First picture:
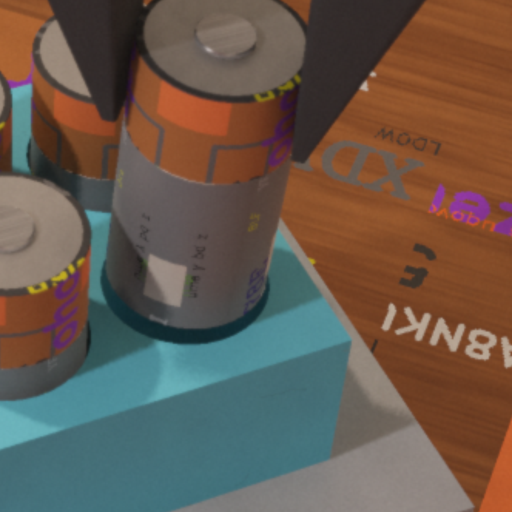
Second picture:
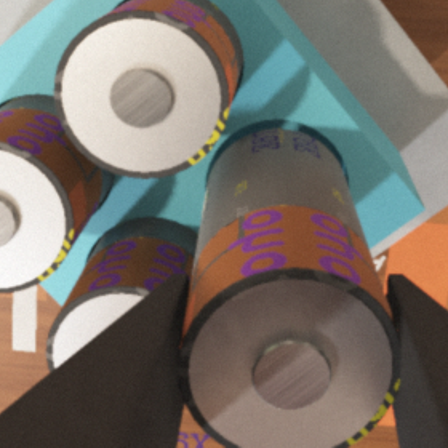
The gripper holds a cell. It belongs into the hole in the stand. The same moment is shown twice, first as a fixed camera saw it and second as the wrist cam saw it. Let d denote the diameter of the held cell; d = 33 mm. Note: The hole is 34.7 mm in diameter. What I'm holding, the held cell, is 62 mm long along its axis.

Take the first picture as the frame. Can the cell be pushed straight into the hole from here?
Not yet. Tilt the cell's back end 3° to the left, pivoting on its tip. Then push it straight in.
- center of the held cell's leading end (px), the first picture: (185, 268)
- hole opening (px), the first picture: (185, 281)
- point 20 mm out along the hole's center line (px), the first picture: (191, 211)
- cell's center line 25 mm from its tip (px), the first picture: (201, 180)
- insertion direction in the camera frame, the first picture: [-0.05, 0.62, 0.78]
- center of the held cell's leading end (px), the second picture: (276, 194)
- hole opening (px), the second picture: (277, 188)
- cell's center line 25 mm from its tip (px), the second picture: (281, 247)
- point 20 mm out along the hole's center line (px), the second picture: (275, 226)
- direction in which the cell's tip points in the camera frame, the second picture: [-0.05, -0.23, 0.97]
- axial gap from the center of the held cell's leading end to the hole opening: 3.8 mm
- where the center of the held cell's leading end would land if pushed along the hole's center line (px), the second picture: (277, 188)
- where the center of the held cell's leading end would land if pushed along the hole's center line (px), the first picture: (184, 281)
